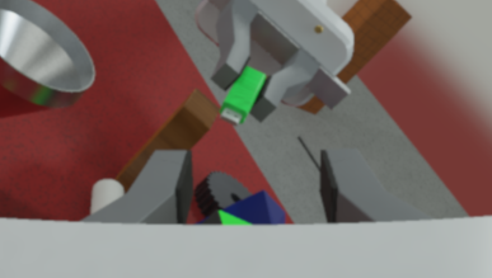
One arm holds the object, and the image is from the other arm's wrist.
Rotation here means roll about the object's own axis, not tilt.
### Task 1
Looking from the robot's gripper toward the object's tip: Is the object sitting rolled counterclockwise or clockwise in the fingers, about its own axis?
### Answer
Clockwise

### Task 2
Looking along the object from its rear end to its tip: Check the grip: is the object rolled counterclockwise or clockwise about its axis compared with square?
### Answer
Clockwise

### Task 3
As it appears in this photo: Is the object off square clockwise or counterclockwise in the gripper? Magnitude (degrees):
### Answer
Counterclockwise, 18 degrees
